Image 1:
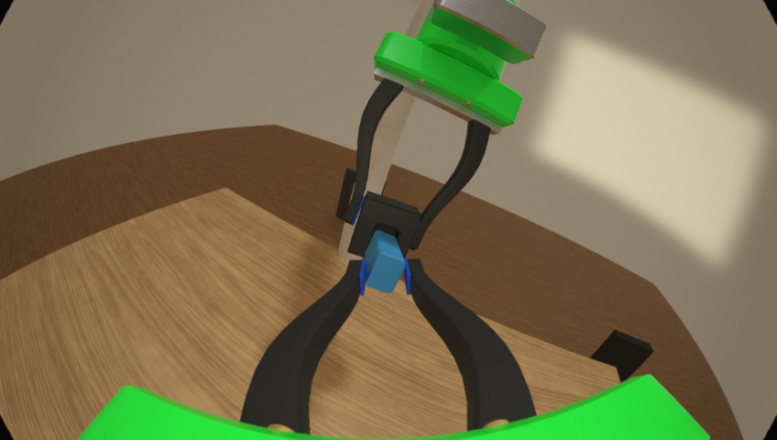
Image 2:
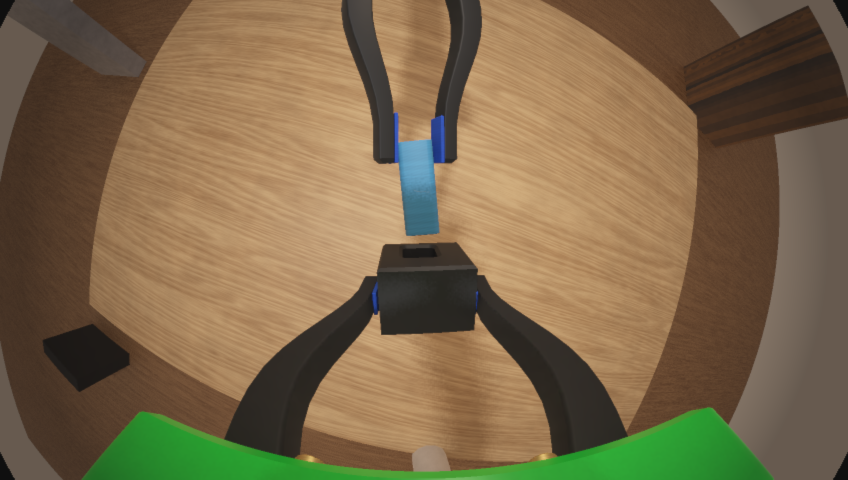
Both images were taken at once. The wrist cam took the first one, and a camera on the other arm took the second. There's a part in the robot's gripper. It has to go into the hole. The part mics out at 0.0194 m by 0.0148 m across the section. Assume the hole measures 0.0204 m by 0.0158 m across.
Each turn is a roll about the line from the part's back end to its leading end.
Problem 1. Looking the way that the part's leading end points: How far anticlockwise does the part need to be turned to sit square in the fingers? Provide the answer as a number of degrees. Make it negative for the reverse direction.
26
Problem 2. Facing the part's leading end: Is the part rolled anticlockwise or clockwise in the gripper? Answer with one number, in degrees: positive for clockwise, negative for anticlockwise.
-26
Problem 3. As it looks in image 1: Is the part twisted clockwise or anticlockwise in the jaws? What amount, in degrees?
clockwise, 26 degrees
